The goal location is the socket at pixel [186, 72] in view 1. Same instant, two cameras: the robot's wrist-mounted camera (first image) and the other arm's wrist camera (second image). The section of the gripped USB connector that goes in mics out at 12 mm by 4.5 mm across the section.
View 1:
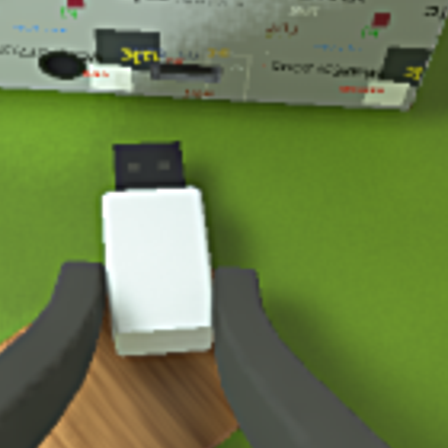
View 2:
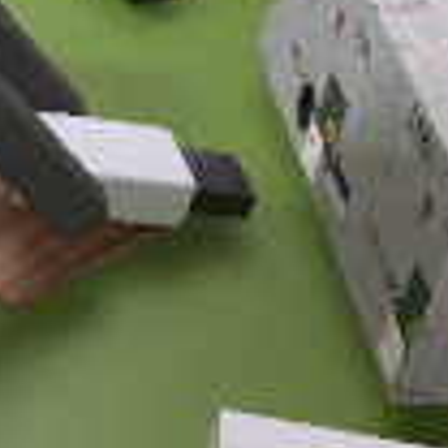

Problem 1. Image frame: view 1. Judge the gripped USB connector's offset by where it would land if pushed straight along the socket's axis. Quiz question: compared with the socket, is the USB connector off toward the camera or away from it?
Away from it
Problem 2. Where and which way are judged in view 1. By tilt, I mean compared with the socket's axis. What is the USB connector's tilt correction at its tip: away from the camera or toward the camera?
The tip needs 9° toward the camera.
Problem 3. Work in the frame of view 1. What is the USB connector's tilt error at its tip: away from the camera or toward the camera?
The tip is off by 9° away from the camera.
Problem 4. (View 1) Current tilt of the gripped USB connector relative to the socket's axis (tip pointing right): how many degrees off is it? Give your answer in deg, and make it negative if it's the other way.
-7
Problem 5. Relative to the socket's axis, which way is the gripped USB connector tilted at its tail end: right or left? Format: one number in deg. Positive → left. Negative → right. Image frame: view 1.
-7
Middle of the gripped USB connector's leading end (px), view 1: (146, 150)
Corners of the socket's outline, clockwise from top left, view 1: (150, 61), (222, 66), (220, 83), (150, 79)
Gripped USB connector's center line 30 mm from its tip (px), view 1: (160, 291)
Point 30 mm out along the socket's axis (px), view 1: (179, 221)
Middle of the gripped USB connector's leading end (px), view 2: (241, 186)
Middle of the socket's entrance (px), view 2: (336, 182)
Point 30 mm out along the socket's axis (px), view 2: (150, 169)
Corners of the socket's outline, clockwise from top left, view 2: (331, 145), (350, 192), (341, 219), (322, 172)
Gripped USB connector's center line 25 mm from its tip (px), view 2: (99, 168)
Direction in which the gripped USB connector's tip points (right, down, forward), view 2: [0.93, 0.06, 0.36]
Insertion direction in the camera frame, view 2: [0.98, 0.04, 0.17]
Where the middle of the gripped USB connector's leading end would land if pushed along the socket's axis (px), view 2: (316, 191)
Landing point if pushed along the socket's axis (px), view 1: (150, 91)
